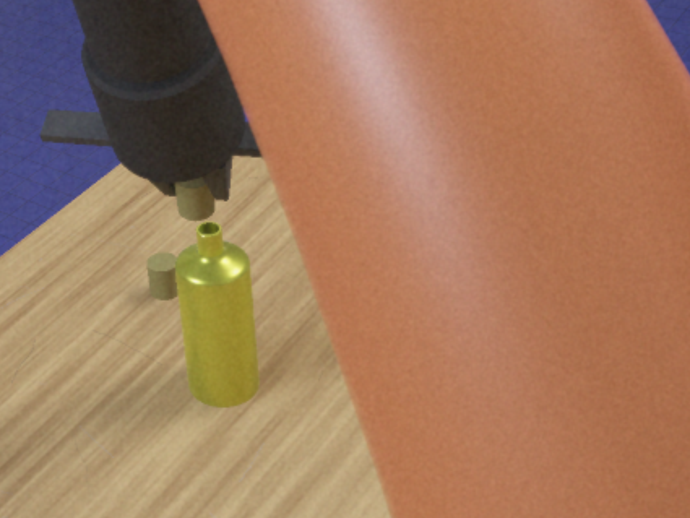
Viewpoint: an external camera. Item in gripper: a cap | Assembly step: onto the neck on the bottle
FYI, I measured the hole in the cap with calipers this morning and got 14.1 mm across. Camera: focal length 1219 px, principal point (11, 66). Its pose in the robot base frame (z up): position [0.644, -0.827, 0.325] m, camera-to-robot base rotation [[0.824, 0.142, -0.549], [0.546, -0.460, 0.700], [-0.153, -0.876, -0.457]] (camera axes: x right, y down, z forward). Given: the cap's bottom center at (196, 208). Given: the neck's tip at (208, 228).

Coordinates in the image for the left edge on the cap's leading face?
(178, 210)
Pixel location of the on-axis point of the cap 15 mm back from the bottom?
(193, 185)
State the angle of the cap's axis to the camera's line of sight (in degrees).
47°
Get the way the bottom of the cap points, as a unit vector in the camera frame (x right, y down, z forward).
[0.17, 0.80, 0.57]
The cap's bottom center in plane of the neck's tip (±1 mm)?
no
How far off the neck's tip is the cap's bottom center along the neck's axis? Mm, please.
11.6 mm
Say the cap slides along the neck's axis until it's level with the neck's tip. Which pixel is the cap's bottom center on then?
(198, 228)
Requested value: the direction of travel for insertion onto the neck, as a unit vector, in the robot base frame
[0.00, 0.00, -1.00]
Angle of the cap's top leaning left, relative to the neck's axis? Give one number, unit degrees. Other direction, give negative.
1
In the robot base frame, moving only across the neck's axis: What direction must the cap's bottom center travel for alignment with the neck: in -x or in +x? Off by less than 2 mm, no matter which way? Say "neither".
+x
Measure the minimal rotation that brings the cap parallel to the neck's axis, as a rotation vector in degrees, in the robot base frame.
[-7, -3, 0]
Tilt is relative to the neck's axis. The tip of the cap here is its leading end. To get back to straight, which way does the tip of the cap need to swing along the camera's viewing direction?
Toward the camera
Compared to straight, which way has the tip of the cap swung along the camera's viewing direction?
Away from the camera
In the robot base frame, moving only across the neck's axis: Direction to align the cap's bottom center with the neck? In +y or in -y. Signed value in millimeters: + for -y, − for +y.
-1.6
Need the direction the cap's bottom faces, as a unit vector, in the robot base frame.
[-0.06, 0.12, -0.99]
